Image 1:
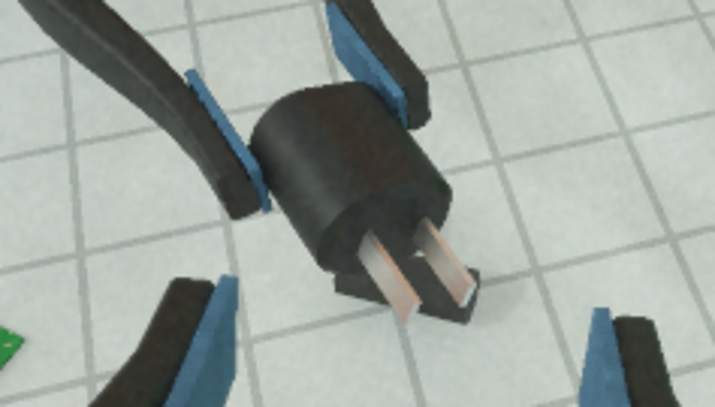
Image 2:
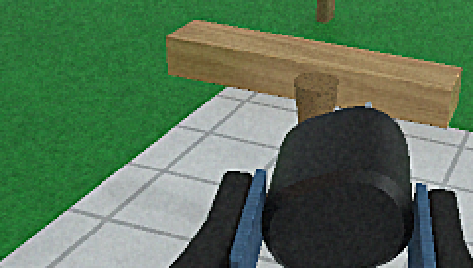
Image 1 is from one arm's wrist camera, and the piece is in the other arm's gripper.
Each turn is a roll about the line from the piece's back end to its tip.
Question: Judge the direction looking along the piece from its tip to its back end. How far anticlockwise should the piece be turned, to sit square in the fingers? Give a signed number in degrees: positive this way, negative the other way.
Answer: +24

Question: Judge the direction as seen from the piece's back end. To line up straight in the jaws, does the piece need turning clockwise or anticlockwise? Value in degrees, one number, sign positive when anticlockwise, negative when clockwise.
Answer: -24
